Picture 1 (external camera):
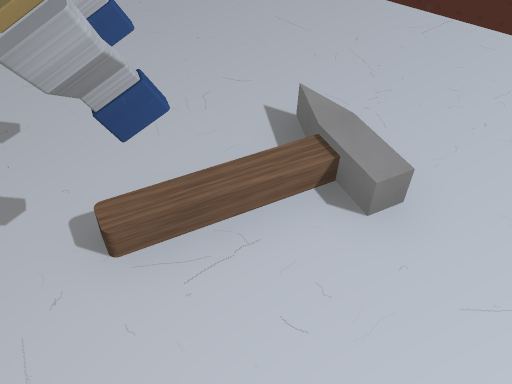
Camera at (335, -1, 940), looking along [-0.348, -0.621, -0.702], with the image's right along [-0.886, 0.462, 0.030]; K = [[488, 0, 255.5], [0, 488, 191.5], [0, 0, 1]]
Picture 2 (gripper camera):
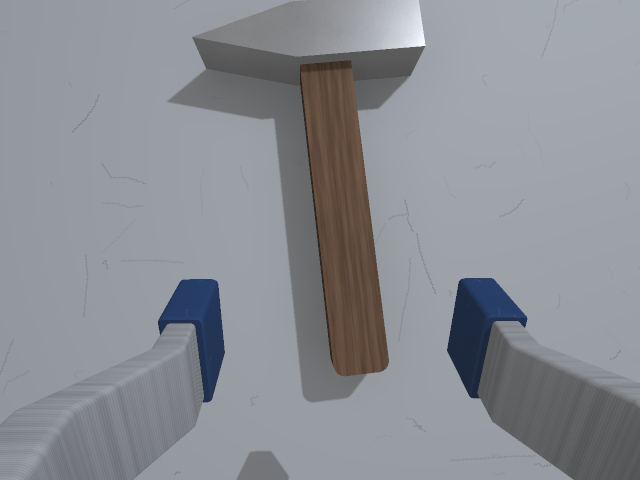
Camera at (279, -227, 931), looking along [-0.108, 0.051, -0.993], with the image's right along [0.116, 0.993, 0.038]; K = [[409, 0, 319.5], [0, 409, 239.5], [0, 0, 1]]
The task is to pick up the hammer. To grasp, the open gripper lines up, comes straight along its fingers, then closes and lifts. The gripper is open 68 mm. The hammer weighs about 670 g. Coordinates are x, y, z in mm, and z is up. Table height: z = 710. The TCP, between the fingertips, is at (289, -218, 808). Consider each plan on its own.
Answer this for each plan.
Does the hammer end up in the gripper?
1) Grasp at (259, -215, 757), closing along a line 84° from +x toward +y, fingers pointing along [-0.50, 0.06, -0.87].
No.
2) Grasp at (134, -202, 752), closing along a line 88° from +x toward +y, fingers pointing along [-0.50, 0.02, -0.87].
No.
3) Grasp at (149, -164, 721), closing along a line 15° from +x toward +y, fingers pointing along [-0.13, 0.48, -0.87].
Yes.
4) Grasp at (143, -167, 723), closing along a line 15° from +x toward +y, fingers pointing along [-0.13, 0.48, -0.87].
Yes.
